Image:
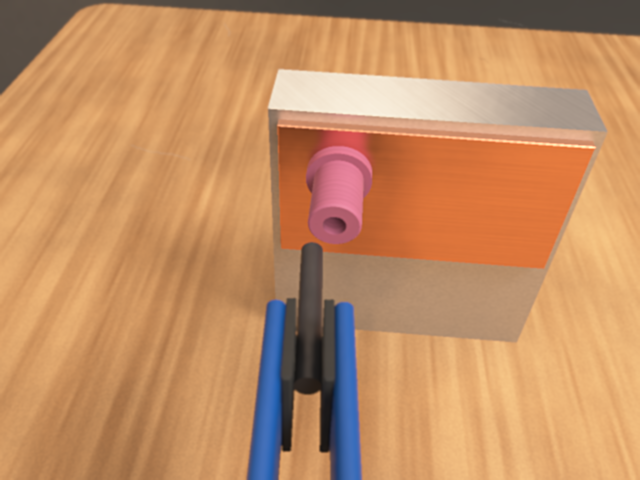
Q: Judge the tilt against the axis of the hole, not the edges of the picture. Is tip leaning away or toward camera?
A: away
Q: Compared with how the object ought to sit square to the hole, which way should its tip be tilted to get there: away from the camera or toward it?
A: Toward it
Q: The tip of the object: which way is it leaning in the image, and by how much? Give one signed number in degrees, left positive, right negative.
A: 4°
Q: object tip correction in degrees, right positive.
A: 4
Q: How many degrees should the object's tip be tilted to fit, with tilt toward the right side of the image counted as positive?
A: 4°
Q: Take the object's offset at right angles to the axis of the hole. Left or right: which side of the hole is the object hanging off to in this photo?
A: left
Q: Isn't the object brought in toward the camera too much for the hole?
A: No
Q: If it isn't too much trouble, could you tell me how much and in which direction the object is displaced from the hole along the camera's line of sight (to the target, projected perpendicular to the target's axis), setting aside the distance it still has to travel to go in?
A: 0.9 mm away from the camera
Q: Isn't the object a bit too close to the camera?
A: No
